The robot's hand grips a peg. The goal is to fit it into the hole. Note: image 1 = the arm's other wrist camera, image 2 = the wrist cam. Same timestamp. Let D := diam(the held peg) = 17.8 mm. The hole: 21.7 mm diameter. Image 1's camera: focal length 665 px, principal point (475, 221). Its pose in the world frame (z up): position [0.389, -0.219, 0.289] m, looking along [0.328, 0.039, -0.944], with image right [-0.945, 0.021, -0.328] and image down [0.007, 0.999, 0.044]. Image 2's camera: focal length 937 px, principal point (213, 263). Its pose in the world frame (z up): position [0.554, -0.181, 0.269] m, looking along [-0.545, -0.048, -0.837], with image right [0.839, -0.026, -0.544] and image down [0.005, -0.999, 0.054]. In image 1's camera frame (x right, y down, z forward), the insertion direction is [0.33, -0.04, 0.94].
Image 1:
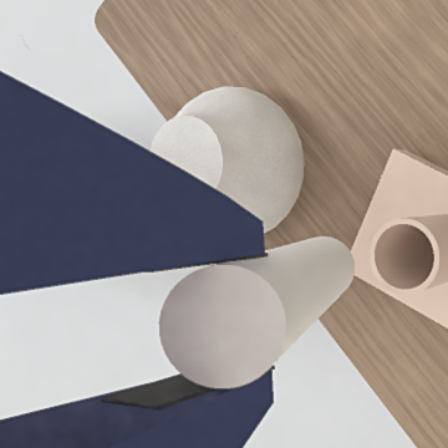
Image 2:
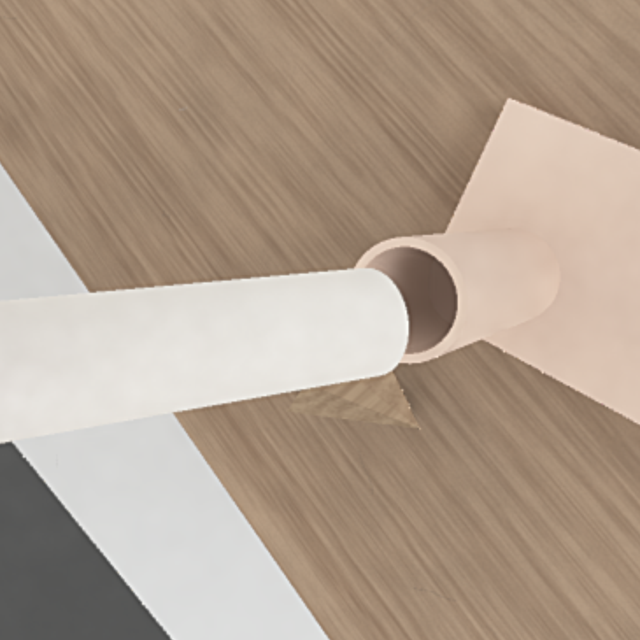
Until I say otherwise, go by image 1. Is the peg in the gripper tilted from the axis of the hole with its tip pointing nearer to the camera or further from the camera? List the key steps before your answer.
If it were straight, the peg would be seen about 33° from end-on
It's seen about 10° from end-on
Its back end leans 33 - 10 = 23° nearer to the camera, so its tip points further from the camera
Final answer: Further
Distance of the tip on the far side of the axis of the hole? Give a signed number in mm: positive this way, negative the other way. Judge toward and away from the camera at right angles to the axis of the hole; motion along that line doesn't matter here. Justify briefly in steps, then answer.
Image 1: tip at (323, 267), hole at (403, 256)
Image 2: tip at (369, 321), hole at (405, 300)
Let g be the gap along the axis, d the offset away from image 1's camera, and s the offset downward in image 1
s ≈ -1.7 mm
In image 1 it looks 22.7 mm out along the axis: 0.44 g + 0.9 d + 0.01 s = 22.7
In image 2 it looks 6.5 mm out along the axis: 0.38 g - 0.93 d - 0.04 s = 6.5
Solving: g = 35.8 mm, d = 7.7 mm
Final answer: 7.7
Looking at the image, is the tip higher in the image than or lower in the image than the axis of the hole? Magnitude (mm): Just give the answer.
Higher, 1.7 mm
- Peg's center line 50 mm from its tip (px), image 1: (286, 289)
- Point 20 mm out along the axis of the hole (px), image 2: (364, 310)
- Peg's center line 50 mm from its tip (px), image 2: (94, 358)
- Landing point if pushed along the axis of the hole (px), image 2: (443, 302)
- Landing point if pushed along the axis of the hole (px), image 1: (382, 255)
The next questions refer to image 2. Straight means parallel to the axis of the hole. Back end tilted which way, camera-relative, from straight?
Away from the camera.
